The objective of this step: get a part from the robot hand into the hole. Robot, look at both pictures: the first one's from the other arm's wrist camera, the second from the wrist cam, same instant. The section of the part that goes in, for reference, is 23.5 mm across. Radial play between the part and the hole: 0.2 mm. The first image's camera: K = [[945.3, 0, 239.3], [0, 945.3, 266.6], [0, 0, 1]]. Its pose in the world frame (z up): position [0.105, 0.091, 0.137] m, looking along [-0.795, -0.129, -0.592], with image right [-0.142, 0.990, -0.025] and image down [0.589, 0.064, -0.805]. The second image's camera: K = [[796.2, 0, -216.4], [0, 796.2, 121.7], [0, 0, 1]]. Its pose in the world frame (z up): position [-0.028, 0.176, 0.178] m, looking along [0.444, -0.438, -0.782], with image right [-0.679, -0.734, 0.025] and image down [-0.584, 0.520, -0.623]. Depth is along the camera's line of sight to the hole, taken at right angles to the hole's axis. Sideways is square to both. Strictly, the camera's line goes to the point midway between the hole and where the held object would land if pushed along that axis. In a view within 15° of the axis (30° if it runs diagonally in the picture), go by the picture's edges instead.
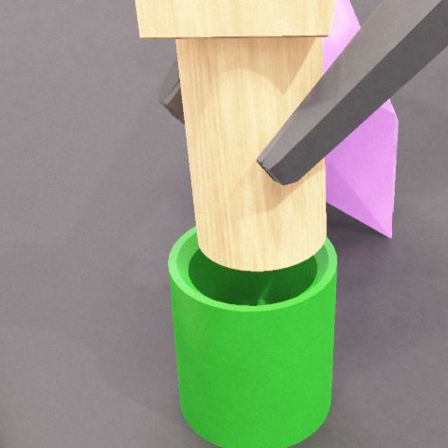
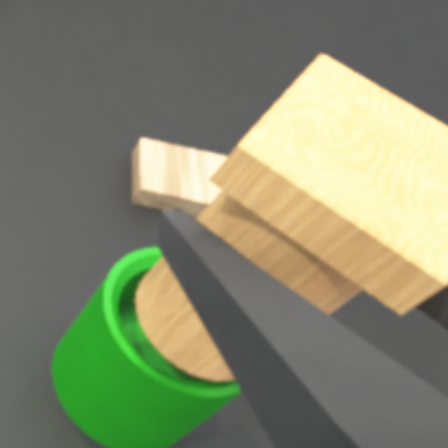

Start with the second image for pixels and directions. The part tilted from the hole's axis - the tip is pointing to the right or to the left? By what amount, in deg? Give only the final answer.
1 deg left
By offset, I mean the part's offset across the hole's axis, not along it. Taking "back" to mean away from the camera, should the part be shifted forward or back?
back
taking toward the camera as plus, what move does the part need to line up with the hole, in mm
-1 mm
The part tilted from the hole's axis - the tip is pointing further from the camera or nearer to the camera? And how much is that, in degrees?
3 deg nearer
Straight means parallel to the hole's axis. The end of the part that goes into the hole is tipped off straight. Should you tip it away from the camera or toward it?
away
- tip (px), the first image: (261, 234)
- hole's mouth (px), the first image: (252, 258)
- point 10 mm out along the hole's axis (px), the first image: (251, 212)
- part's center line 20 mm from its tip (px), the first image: (255, 135)
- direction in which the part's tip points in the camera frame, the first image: [0.07, 0.82, 0.56]
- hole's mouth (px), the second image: (184, 317)
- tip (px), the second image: (198, 319)
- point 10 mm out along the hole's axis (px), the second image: (207, 294)
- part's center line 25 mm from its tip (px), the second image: (271, 252)
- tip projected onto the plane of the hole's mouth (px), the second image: (189, 329)
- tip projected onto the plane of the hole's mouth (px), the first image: (262, 253)
